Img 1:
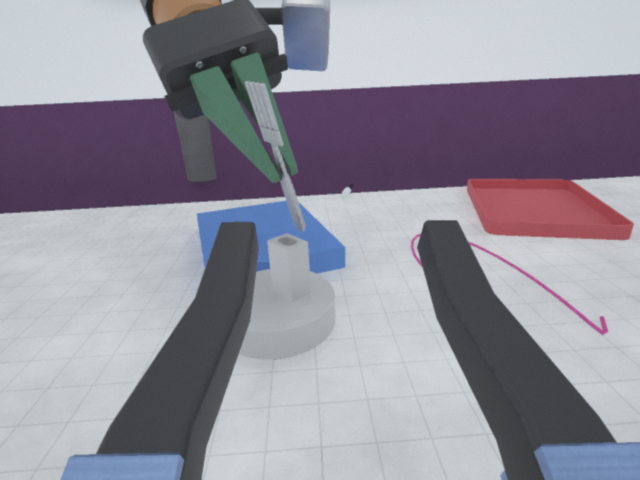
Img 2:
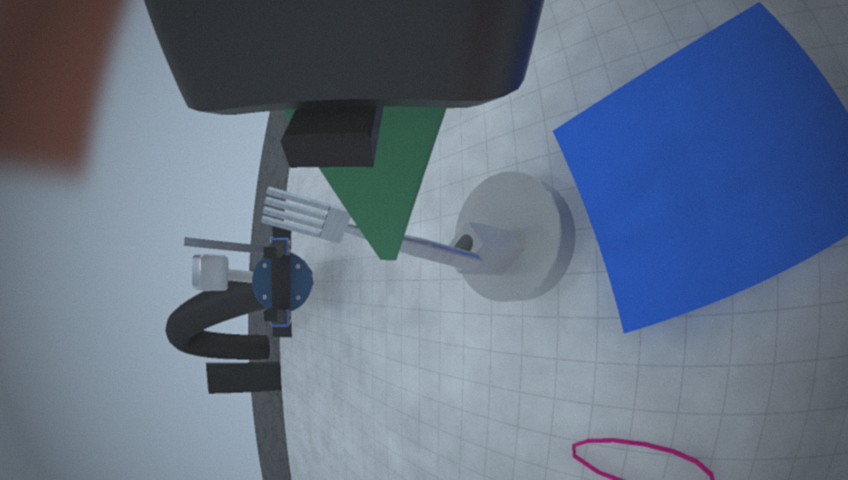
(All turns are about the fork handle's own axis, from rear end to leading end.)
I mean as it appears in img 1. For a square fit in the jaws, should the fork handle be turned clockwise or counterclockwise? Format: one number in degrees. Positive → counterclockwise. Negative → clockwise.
-18
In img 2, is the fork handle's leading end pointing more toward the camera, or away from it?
away
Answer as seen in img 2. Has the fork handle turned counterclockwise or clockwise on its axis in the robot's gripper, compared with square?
counterclockwise
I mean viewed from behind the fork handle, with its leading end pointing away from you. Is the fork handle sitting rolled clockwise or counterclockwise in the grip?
counterclockwise
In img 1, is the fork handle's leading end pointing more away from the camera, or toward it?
away
